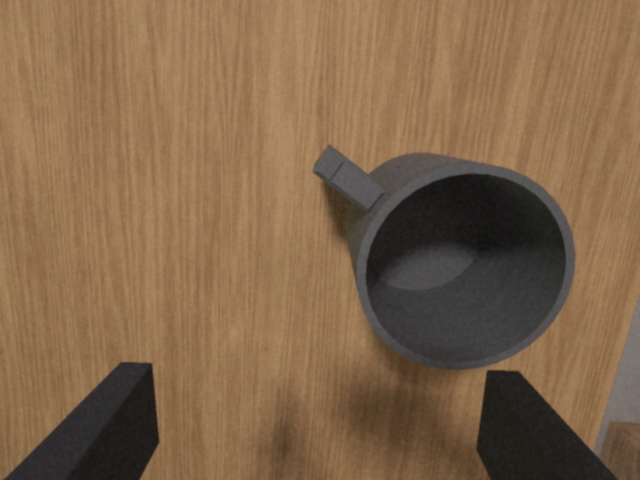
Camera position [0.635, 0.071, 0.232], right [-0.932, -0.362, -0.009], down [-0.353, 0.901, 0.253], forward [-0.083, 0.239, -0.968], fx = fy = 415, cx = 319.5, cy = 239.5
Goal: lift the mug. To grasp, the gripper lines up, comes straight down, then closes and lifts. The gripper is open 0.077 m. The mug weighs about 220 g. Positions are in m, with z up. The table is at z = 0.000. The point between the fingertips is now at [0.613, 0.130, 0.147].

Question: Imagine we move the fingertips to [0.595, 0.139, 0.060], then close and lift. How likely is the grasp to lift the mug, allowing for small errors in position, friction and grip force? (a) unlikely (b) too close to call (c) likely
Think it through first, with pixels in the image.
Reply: Open fingertips: [267, 310] and [438, 314]
Their height above the table: 0.060 m
Way in: a finger hits the mug at [451, 361].
Answer: a

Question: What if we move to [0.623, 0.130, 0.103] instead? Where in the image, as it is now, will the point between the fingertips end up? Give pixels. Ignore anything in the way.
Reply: [293, 313]
